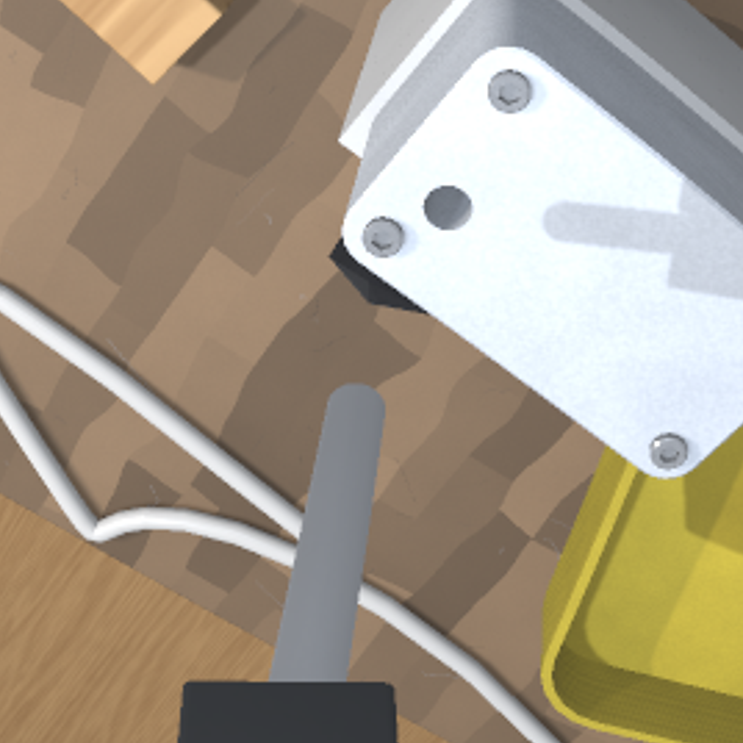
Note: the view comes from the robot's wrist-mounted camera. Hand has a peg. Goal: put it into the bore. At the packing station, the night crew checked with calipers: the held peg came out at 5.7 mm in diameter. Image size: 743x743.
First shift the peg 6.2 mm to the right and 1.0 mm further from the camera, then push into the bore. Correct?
Not yet. Swing the peg's rear end 2.0° further from the camera, pivoting on its leading end. Then make that move, and guide it straight in.
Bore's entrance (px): (447, 208)
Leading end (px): (356, 407)
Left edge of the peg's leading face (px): (327, 402)
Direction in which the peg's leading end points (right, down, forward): [0.12, -0.53, 0.84]
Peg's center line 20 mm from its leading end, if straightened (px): (330, 529)
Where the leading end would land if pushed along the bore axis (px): (401, 193)
